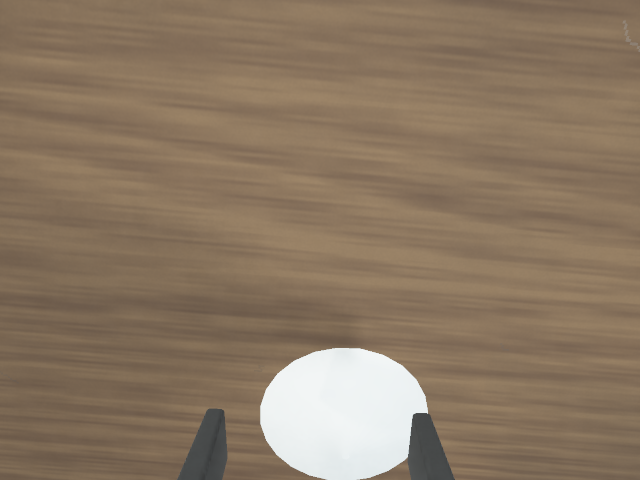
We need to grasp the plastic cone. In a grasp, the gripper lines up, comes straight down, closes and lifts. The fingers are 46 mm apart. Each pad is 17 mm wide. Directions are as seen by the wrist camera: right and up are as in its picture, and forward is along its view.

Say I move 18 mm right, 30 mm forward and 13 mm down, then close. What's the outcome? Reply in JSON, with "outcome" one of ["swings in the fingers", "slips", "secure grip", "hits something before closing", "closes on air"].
{"outcome": "closes on air"}

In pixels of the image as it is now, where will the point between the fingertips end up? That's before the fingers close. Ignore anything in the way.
[377, 438]

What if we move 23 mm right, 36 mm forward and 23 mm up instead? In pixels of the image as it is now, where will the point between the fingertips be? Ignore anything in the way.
[388, 321]
